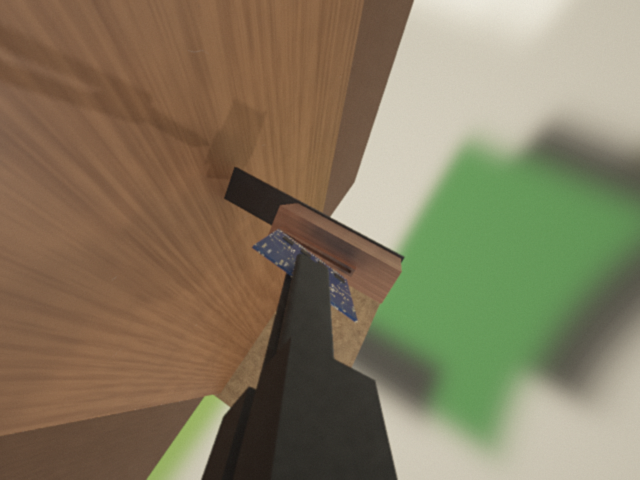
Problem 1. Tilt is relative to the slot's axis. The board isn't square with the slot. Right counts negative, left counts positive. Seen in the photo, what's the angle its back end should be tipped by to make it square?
15.7°
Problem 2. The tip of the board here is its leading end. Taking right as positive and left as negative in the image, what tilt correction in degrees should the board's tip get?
15.7°
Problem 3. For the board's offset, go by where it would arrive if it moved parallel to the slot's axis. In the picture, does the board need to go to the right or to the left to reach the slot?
It needs to go to the left.
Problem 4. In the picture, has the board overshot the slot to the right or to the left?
It has overshot to the right.
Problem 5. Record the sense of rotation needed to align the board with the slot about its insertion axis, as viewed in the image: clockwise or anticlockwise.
anticlockwise
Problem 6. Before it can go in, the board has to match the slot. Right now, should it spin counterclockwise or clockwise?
counterclockwise
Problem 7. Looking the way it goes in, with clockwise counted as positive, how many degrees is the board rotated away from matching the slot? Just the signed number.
+10.9
